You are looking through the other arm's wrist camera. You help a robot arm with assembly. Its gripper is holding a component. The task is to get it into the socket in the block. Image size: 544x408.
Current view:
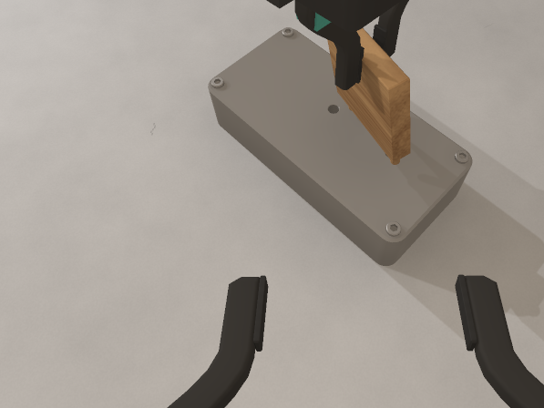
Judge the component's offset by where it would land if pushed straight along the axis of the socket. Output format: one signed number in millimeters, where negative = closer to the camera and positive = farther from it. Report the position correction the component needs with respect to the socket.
4

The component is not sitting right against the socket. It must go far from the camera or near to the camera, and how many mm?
Far from the camera, by 4 mm.

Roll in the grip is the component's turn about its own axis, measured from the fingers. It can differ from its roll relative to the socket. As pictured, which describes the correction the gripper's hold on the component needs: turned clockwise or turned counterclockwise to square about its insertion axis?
It needs to be turned counterclockwise.

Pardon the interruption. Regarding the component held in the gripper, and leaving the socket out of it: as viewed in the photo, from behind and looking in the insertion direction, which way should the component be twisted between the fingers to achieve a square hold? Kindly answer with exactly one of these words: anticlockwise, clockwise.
anticlockwise

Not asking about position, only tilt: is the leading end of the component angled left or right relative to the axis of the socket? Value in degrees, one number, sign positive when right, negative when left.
8.9

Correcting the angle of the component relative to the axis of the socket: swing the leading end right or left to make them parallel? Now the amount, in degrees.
left, 8.9°

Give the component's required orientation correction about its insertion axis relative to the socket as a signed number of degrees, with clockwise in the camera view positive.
-17.4°

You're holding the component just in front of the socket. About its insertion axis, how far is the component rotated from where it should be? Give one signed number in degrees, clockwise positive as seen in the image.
+17.4°
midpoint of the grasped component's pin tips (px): [373, 133]
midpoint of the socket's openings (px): [361, 130]
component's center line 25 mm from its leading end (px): [369, 98]
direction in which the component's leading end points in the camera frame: [0.15, 0.55, 0.82]
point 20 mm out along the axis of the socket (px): [365, 103]
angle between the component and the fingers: 10.8°
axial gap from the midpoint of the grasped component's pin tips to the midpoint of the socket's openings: 4 mm
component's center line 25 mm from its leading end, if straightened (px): [379, 98]
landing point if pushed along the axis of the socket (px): [372, 139]
